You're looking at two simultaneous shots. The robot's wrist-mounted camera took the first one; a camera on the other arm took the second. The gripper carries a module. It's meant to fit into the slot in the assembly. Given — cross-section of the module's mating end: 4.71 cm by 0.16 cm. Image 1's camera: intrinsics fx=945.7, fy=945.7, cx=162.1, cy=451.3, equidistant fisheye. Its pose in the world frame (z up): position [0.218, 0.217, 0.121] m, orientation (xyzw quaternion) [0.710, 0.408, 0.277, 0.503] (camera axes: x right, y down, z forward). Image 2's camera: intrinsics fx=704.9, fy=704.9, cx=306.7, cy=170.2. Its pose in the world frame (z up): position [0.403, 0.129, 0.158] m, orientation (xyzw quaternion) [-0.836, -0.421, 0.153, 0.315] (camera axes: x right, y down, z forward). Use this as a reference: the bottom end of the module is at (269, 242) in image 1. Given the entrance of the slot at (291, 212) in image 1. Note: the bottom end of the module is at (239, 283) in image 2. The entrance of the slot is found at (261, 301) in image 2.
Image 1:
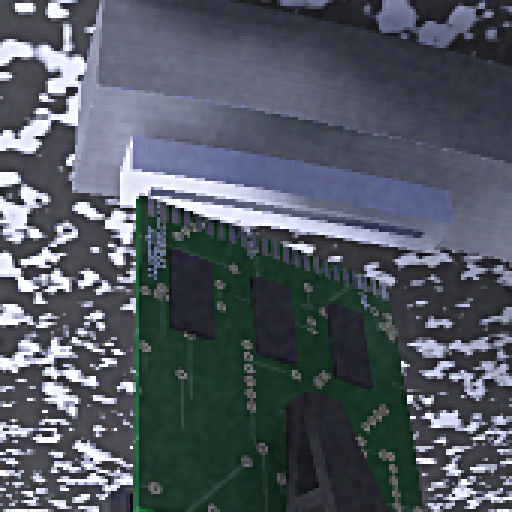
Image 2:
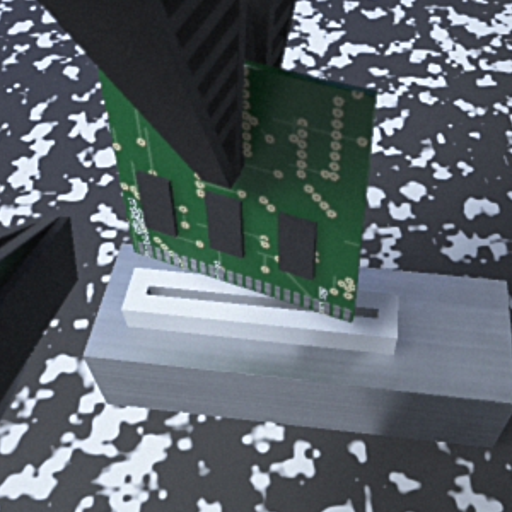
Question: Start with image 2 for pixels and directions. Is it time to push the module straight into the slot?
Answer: No. Tilt the module's tail end 8° closer to the camera, pivoting on its leading end. Turn it 15° counterclockwise, as seen from its tail end. Shift the module 4.0 mm right and 0.8 mm closer to the camera. Then slide it straight in.
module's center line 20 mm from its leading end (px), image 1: (279, 344)
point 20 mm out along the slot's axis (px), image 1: (297, 318)
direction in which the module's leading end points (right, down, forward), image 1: [-0.01, -0.88, 0.47]
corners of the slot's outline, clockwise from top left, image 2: (148, 285), (378, 308), (378, 318), (145, 294)
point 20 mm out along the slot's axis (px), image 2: (257, 245)
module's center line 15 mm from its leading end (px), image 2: (236, 230)
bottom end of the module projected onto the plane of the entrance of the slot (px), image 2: (241, 300)
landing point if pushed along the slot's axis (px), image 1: (268, 209)
